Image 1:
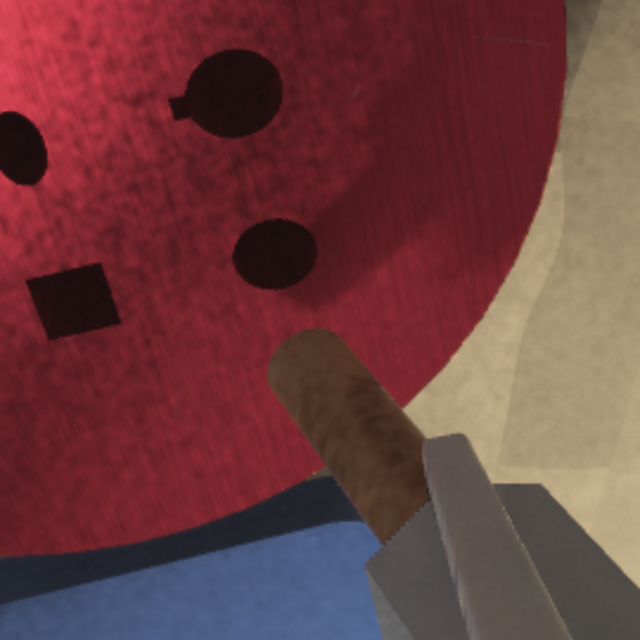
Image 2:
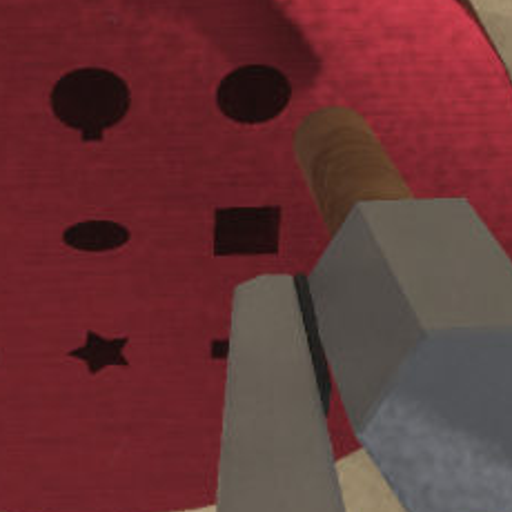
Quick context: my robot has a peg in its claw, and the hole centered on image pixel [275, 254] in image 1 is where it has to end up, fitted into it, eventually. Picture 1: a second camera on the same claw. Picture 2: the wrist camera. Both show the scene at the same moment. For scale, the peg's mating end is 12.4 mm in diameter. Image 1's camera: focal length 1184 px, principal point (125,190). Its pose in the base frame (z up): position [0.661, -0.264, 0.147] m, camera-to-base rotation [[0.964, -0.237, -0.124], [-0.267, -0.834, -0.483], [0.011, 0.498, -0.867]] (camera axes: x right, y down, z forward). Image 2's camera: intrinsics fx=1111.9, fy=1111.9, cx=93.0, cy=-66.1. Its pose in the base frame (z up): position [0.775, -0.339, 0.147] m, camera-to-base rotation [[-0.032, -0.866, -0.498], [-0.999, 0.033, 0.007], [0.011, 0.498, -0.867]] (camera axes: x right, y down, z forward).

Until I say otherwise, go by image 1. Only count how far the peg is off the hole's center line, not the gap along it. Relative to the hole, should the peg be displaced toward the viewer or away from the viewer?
Toward the viewer

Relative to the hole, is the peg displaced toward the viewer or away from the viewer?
Away from the viewer

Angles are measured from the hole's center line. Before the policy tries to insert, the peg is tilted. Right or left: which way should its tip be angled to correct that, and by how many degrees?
Right, 17 degrees

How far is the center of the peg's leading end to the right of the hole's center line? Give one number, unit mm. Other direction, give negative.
1
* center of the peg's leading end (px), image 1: (307,365)
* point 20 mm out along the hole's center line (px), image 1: (293,336)
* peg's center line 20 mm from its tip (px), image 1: (373,449)
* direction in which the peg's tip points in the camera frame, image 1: [-0.29, -0.42, 0.86]
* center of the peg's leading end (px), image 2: (332,143)
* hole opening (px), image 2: (253,94)
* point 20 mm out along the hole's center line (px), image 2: (271,176)
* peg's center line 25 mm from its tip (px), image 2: (373,219)
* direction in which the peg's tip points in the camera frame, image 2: [-0.01, -0.23, 0.97]
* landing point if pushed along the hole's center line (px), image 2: (316,88)
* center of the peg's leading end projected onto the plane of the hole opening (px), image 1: (294,308)

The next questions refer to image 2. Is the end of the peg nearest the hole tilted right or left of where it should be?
left

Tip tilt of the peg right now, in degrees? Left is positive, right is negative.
+5°
